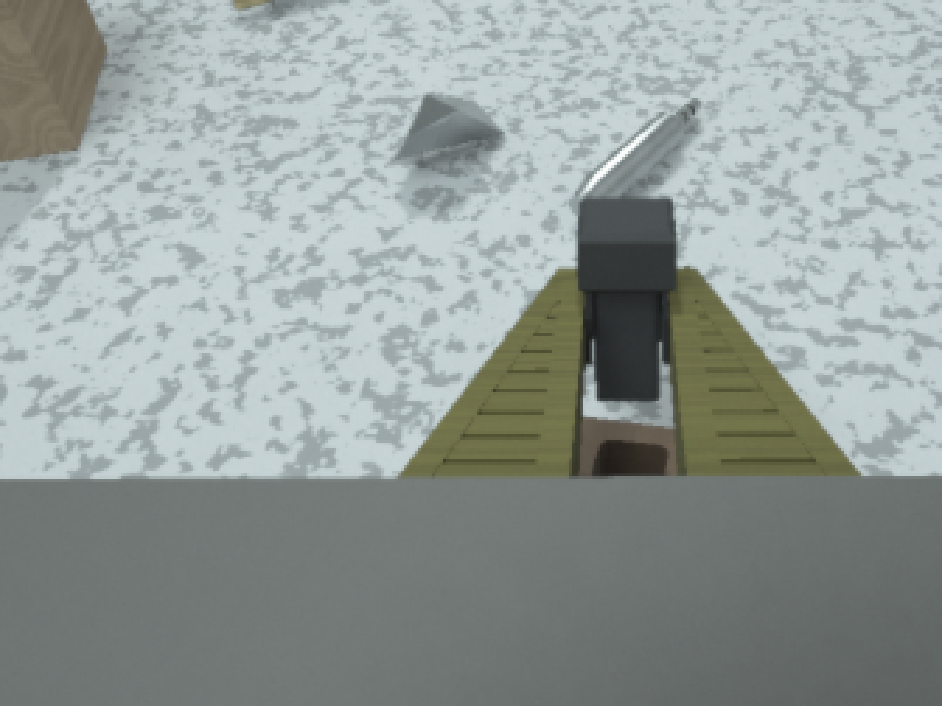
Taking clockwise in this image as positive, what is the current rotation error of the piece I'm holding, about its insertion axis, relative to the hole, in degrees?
-9.4°
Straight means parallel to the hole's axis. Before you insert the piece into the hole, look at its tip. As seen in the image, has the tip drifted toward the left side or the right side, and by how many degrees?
The right side, 2.3 degrees
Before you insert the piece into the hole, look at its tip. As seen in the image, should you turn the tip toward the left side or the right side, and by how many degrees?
The left side, 2.3 degrees
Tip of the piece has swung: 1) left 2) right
2
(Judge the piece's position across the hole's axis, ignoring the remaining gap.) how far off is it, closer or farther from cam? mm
farther, 5 mm
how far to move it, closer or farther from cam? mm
closer, 5 mm
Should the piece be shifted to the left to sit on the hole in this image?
No
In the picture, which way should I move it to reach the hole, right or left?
right
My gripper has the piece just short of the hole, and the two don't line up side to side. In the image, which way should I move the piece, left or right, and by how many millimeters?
Right, 1 mm
